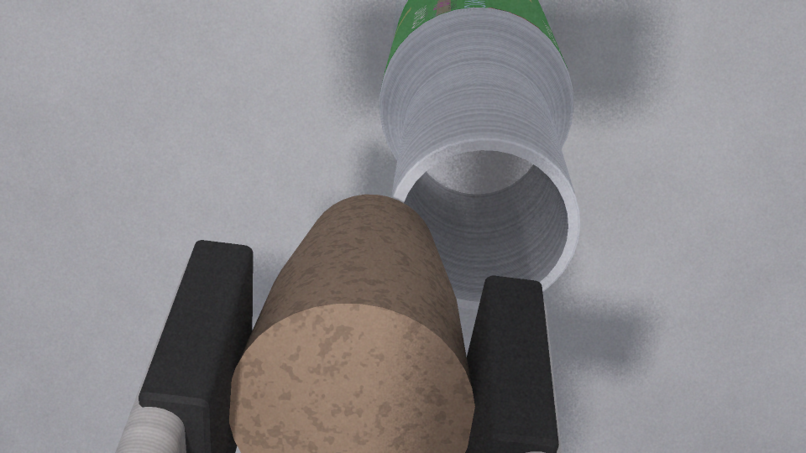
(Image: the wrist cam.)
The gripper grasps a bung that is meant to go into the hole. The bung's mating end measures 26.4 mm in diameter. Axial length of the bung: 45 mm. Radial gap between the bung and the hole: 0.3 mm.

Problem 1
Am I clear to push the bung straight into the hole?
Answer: Not yet. Tilt the bung's tail end 2° left and 4° away from the camera, pivoting on its tip. Shift the bung 18 mm right and 5 mm toward the camera. Then push it straight in.
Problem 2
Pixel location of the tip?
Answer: [370, 254]
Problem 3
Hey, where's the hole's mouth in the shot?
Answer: [483, 229]
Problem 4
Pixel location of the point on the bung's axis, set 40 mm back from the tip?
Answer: [354, 389]
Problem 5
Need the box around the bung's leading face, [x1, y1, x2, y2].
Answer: [307, 194, 435, 311]
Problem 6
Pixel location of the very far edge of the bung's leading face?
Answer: [368, 311]
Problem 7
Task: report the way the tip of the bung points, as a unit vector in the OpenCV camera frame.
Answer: [0.02, -0.37, 0.93]
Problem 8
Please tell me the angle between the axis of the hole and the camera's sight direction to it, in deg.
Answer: 26°
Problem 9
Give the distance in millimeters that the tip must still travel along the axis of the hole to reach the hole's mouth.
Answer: 2 mm
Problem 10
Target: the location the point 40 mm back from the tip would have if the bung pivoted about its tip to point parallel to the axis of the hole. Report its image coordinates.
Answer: [341, 408]
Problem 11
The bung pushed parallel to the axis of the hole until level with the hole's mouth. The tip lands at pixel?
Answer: [372, 248]
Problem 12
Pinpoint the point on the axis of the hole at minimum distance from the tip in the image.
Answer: [483, 235]
